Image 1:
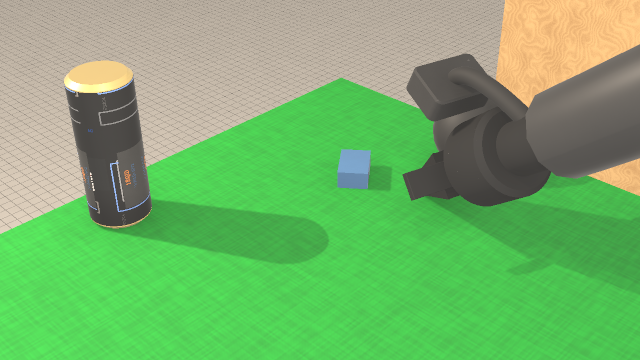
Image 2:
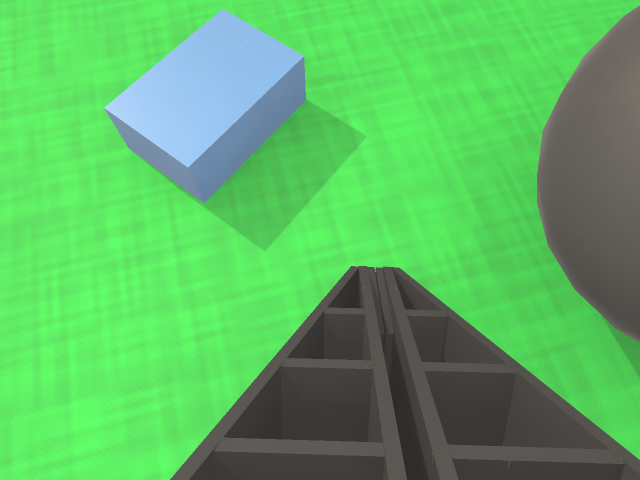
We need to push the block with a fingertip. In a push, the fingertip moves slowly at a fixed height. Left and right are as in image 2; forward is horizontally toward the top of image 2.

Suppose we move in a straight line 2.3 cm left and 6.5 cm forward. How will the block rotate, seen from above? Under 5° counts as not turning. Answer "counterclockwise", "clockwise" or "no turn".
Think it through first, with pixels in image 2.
The push goes from (372, 301) to (278, 71).
In image 2, it goes mostly up.
The center of mass is at (213, 103). Projected to the push's height, it's at (214, 107).
The push's line passes right of the center of mass.
Pushing up, right of the center of mass, turns it counterclockwise.
Answer: counterclockwise

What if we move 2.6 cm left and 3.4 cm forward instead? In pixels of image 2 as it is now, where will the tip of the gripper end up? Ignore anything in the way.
(259, 169)

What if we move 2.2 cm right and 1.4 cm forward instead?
(464, 241)

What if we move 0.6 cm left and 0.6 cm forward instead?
(344, 273)

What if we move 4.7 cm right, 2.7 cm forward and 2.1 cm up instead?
(609, 139)
